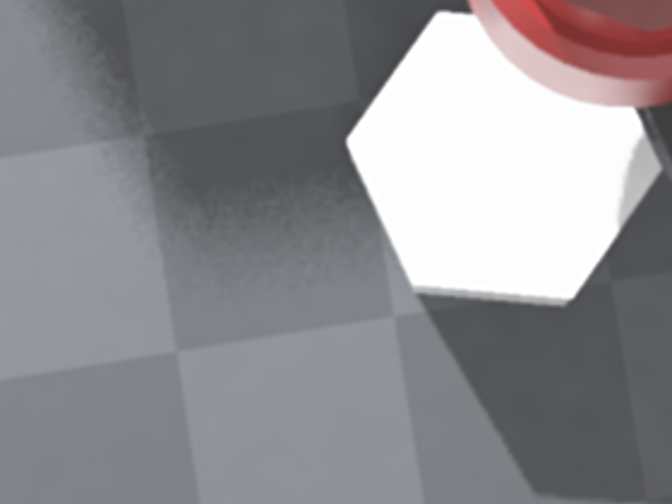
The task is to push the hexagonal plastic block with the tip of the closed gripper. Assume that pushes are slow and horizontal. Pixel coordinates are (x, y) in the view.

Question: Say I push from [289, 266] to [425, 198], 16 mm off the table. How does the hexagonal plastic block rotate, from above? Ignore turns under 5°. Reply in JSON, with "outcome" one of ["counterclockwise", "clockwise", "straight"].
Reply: {"outcome": "straight"}
